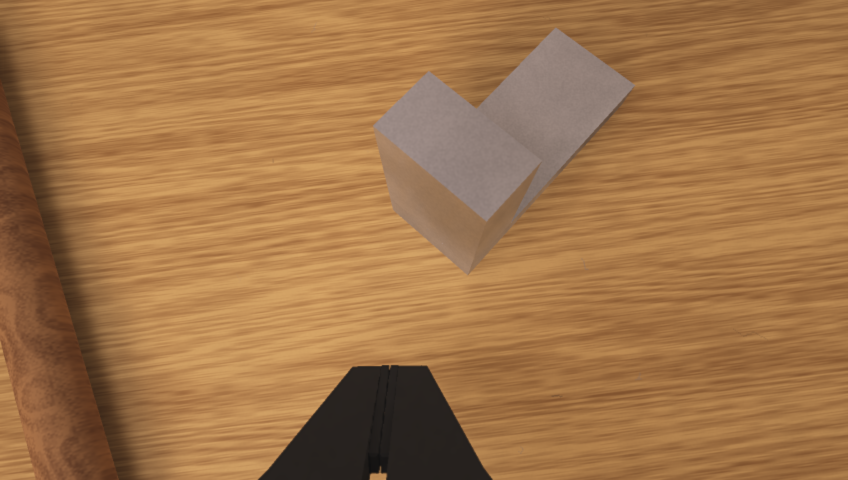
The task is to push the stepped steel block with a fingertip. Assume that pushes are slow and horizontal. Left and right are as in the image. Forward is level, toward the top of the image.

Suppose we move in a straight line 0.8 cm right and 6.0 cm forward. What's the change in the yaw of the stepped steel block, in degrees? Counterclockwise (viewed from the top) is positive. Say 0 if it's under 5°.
-11
